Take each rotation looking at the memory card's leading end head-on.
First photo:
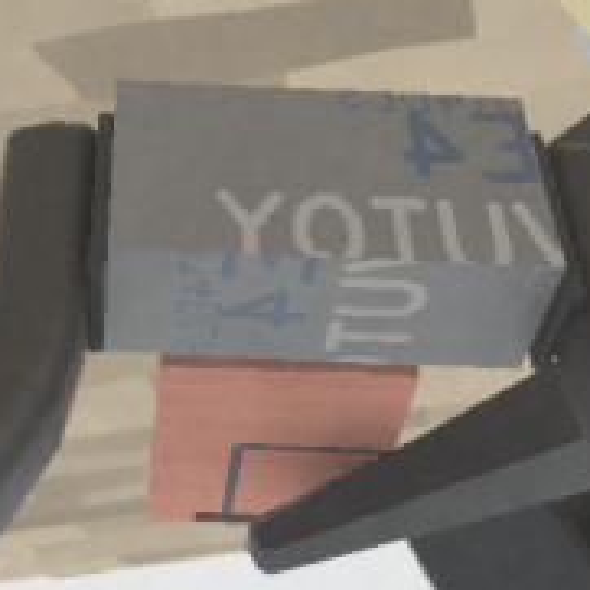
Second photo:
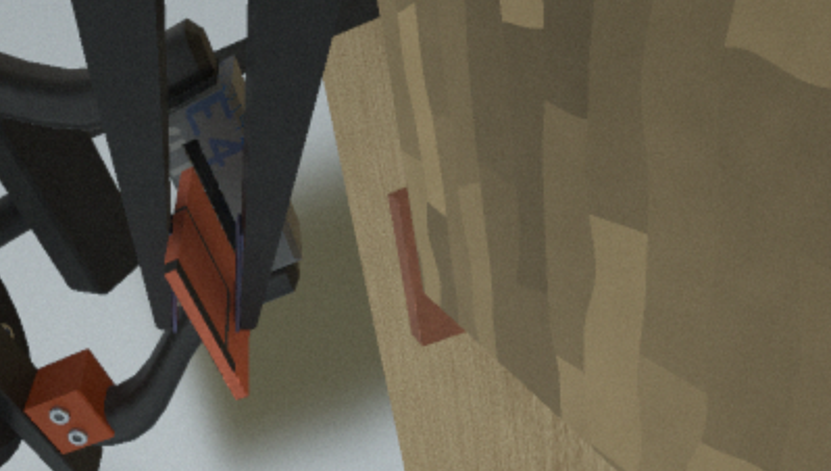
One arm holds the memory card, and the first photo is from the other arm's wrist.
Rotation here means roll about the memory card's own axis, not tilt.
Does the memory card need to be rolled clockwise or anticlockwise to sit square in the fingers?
Anticlockwise
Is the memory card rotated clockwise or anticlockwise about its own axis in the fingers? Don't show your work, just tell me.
Clockwise
